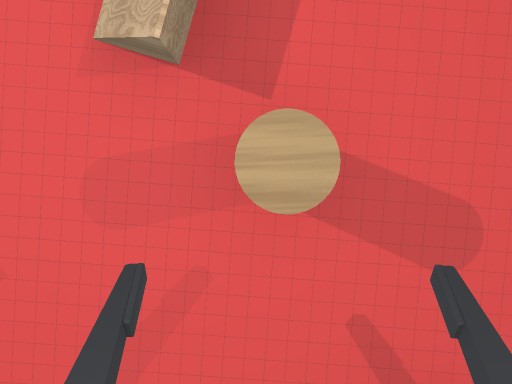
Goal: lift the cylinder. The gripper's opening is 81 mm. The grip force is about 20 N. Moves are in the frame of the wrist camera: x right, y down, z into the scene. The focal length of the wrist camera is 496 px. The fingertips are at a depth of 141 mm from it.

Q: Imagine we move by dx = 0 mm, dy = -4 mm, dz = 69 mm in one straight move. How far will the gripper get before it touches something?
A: All the way
